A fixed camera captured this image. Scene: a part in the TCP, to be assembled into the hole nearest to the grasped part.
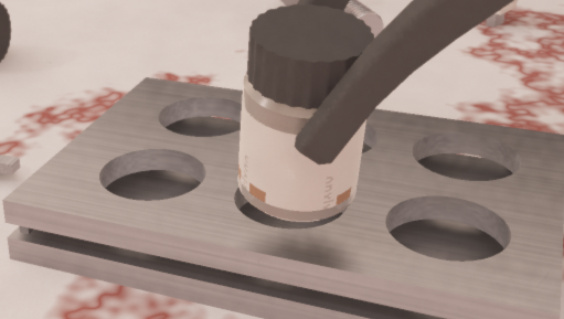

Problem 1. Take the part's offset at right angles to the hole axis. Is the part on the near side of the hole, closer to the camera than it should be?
Yes
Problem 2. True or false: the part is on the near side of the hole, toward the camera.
True
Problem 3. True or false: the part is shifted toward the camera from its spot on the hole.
True
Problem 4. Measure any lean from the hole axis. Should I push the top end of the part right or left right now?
Left
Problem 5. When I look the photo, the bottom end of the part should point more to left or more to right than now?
right
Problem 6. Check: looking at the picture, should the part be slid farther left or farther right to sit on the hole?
Farther left
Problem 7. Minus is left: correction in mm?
-1.3 mm
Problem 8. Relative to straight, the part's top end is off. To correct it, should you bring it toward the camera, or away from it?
away
